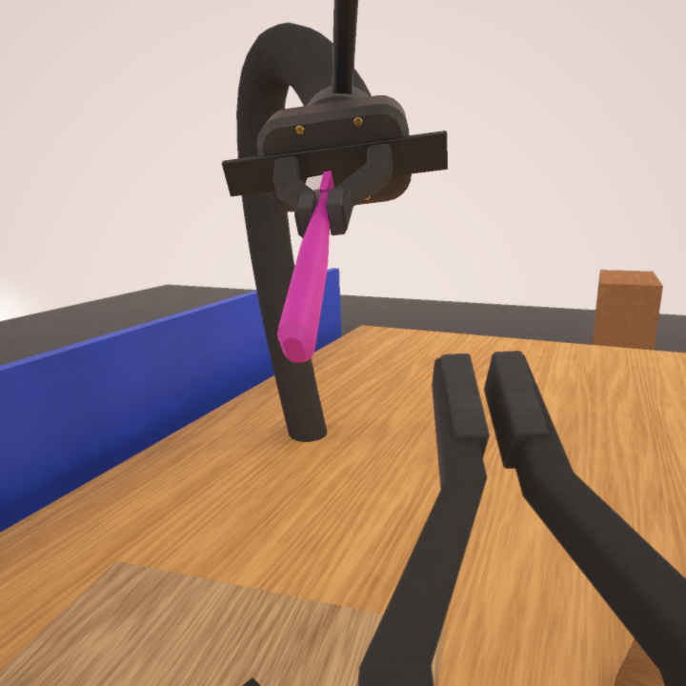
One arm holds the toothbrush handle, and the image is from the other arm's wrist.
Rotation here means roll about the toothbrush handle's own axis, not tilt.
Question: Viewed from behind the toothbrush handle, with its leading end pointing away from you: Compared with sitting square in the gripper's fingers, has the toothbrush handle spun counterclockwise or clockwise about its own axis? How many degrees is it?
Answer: Clockwise, 4°

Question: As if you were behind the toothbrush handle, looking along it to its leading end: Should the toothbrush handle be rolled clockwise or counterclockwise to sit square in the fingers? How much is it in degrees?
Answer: Counterclockwise, 4°
